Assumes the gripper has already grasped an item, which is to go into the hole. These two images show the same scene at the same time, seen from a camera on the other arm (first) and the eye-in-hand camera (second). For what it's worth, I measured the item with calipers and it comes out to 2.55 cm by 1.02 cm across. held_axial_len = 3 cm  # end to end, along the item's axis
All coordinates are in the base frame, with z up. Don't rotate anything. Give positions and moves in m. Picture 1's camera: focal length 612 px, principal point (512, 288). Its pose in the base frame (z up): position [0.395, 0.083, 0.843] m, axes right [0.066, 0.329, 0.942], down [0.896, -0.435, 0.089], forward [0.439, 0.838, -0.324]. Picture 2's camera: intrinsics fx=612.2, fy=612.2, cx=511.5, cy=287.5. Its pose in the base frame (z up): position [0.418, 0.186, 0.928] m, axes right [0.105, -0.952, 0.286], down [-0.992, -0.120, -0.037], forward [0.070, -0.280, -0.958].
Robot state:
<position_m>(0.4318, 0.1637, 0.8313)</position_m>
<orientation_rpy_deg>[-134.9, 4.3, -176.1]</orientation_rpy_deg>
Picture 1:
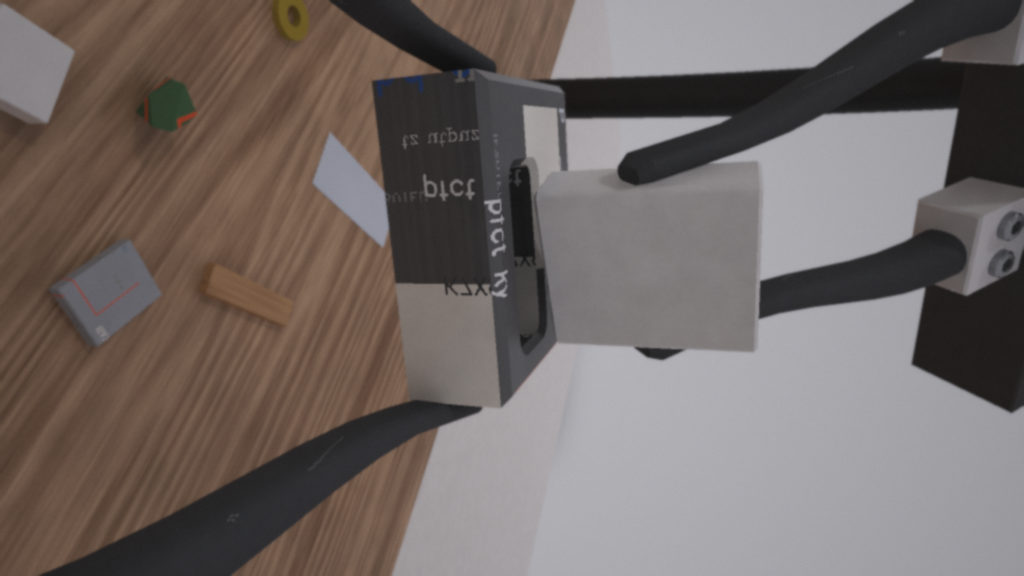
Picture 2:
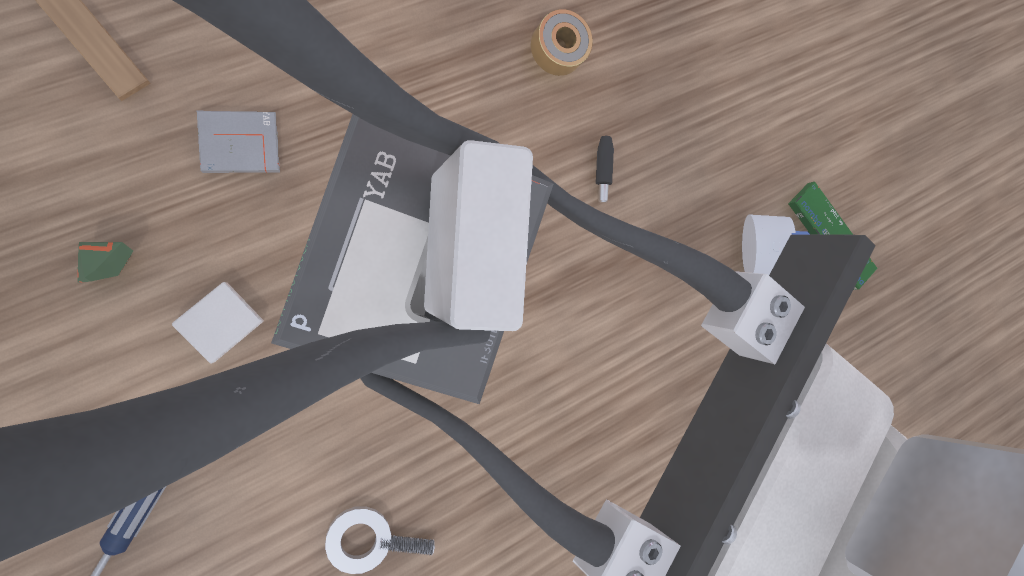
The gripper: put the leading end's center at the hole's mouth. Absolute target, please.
(0.4306, 0.1618, 0.8283)
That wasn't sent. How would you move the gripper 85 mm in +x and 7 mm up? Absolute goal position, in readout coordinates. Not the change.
(0.5168, 0.1637, 0.8383)
